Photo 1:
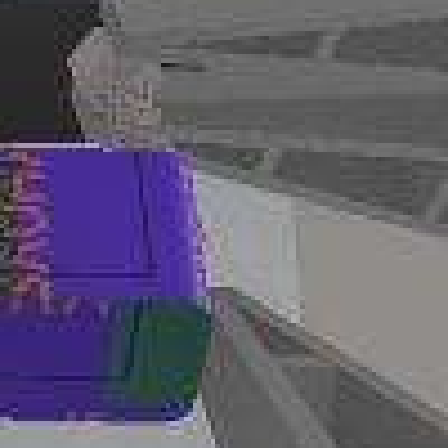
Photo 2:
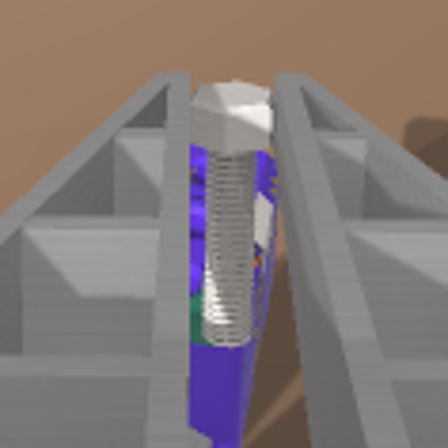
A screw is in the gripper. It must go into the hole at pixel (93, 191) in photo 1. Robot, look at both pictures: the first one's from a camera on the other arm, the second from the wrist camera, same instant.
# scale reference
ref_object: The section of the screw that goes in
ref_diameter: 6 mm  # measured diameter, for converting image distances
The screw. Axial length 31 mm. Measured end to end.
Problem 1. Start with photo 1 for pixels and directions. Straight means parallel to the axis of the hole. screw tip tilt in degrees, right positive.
10

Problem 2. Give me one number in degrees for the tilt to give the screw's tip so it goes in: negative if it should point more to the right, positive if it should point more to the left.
+10°

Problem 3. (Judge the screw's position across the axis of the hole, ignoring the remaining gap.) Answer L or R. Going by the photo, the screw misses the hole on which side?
R

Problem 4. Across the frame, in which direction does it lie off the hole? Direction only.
right

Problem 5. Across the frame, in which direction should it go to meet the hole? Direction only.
left

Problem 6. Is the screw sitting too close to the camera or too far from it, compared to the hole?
Too far

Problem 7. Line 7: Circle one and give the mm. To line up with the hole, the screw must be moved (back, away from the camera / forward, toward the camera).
Forward, toward the camera, 10.1 mm

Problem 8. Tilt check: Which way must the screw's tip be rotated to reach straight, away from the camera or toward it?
The tip must be rotated 4° toward the camera.

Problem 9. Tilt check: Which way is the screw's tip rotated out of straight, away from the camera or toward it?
The tip is rotated 4° away from the camera.
